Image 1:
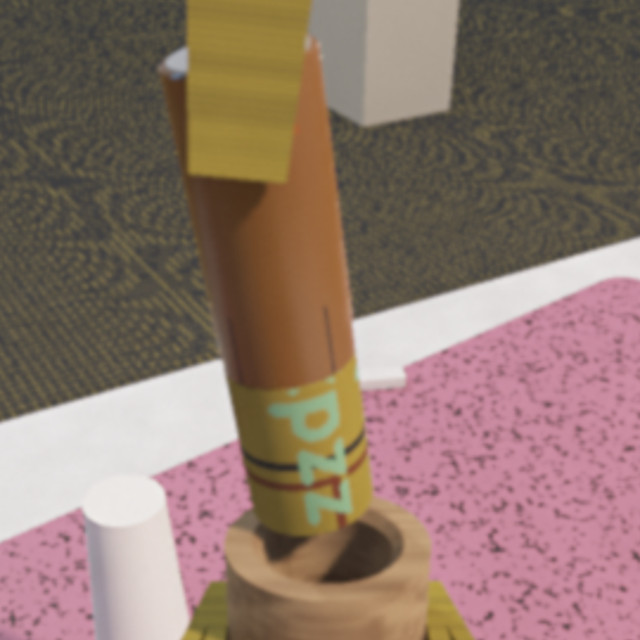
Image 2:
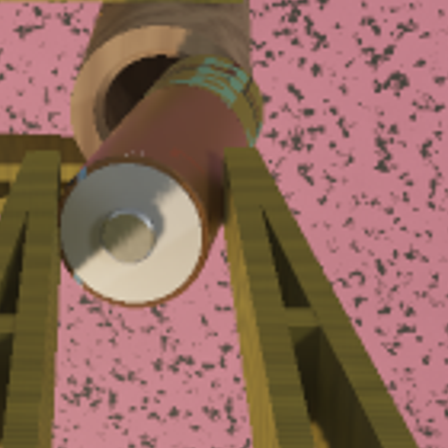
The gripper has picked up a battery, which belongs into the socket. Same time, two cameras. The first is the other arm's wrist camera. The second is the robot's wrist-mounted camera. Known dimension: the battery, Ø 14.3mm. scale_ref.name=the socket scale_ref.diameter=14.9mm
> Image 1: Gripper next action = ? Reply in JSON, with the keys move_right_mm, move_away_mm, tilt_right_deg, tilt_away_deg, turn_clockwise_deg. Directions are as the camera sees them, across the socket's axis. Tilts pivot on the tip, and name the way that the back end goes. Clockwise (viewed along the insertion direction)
{"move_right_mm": 1.7, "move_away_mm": -5.8, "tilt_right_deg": 8, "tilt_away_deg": 7, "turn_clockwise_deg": 0}
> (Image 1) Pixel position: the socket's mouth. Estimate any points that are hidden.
(327, 540)
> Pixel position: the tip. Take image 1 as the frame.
(312, 499)
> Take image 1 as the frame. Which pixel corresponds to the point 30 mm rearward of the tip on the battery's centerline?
(273, 261)
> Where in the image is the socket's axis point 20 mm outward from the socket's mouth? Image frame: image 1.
(329, 377)
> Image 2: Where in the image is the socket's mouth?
(161, 113)
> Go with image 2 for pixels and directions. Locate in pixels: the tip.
(207, 110)
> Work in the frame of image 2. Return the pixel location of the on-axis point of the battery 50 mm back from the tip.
(130, 233)
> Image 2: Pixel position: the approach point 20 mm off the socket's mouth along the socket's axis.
(152, 177)
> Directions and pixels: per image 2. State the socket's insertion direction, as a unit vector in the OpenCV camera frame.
[0.08, -0.30, 0.95]
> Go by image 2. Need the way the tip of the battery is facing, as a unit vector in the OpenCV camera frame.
[0.20, -0.16, 0.97]
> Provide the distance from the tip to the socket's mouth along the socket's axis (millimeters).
2.0 mm
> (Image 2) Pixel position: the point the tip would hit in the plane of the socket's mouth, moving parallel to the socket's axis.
(208, 104)
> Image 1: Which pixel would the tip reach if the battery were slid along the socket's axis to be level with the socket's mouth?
(312, 514)
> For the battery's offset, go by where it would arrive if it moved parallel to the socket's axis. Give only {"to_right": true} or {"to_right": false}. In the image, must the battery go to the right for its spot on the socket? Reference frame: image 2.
{"to_right": false}
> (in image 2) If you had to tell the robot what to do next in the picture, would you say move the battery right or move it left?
I'd say move it left.
